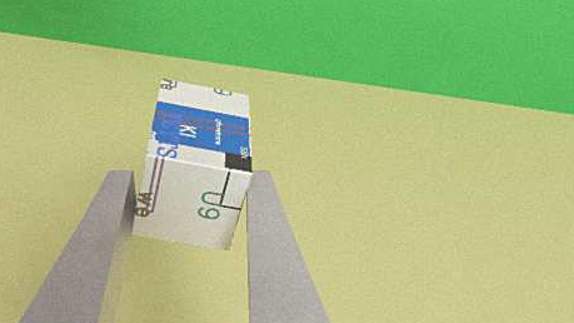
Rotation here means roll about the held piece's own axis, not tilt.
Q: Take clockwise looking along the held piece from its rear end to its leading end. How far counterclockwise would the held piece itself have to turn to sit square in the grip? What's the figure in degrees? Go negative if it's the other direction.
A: 13
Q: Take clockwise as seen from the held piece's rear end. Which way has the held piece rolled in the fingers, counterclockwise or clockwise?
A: Clockwise
